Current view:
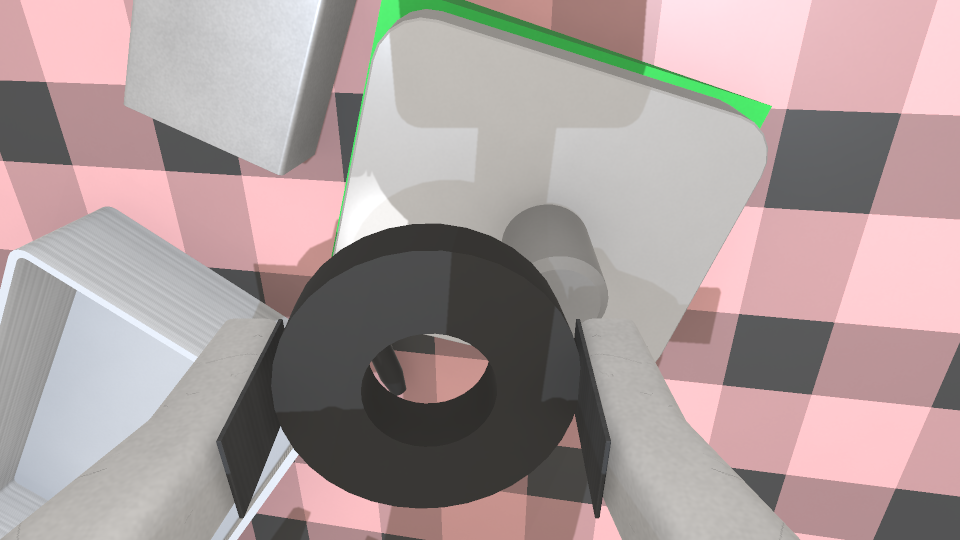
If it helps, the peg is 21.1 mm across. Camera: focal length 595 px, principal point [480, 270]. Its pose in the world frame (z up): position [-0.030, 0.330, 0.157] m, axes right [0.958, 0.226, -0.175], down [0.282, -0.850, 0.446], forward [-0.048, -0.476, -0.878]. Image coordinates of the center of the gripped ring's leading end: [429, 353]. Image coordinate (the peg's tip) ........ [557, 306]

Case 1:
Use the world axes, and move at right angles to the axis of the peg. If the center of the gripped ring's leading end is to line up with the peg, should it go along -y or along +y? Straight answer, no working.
+y

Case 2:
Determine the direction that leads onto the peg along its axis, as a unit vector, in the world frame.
[-0.18, 0.01, -0.98]

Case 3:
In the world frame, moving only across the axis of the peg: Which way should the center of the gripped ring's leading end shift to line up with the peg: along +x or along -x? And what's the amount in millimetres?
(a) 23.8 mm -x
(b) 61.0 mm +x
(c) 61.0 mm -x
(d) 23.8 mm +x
d

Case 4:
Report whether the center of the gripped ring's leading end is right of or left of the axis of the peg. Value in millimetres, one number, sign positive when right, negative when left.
-24.9

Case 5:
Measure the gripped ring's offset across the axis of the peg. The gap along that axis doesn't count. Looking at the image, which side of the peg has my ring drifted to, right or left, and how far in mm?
Left, 24.9 mm

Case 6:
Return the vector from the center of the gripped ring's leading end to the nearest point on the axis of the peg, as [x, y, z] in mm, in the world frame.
[23.8, 5.9, -4.4]

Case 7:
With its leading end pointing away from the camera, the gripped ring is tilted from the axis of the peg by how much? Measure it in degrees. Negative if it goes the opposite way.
+6
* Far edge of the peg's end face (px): [557, 340]
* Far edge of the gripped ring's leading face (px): [441, 460]
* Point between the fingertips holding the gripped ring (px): [431, 354]
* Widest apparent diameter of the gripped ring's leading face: 277 px
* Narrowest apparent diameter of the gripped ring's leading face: 237 px
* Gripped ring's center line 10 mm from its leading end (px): [429, 385]
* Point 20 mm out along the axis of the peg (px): [570, 370]
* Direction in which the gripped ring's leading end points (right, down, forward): [-0.08, -0.40, 0.91]
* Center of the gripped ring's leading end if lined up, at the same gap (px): [567, 351]
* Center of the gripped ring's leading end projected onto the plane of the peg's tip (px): [434, 307]
